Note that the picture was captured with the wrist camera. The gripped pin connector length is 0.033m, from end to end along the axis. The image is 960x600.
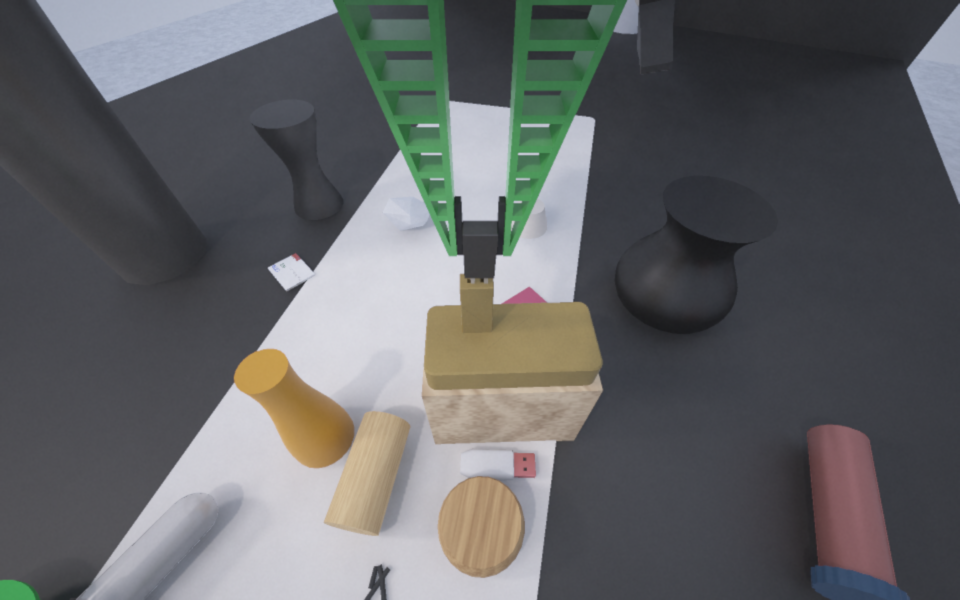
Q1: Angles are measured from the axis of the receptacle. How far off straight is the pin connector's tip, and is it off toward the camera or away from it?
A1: 10.4°, away from the camera
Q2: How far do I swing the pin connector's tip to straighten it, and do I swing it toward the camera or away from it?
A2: 10.4°, toward the camera
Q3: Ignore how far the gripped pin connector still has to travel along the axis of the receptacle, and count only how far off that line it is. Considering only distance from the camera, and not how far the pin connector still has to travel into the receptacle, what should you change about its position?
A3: Move it farther from the camera
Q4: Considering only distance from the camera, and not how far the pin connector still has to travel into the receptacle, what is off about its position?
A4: It is too close to the camera
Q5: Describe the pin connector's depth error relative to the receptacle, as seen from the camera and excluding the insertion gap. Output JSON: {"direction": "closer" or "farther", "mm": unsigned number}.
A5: {"direction": "closer", "mm": 1.1}
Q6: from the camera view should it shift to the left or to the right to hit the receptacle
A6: to the left
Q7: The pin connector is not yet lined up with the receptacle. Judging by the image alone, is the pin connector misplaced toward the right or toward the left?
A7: Toward the right
